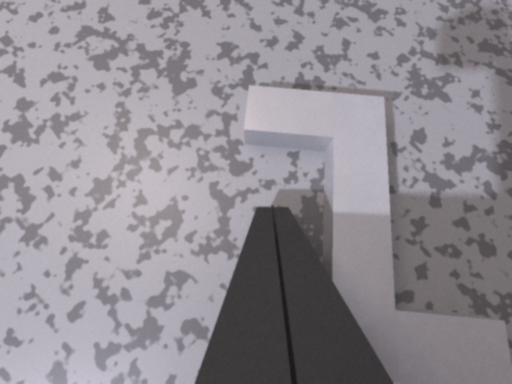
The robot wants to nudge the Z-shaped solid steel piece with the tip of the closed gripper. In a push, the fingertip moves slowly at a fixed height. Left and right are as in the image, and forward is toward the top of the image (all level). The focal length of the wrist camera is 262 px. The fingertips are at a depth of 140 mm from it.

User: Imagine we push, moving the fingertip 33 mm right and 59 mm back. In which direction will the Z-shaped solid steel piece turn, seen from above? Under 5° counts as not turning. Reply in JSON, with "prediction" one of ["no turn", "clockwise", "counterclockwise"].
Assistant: {"prediction": "counterclockwise"}

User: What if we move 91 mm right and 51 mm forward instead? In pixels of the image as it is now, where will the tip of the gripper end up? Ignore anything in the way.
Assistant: [424, 133]

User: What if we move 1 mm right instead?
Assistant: [272, 218]

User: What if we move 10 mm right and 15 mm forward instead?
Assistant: [288, 190]

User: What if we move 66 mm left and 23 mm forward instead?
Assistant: [151, 177]

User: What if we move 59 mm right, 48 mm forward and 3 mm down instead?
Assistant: [369, 139]
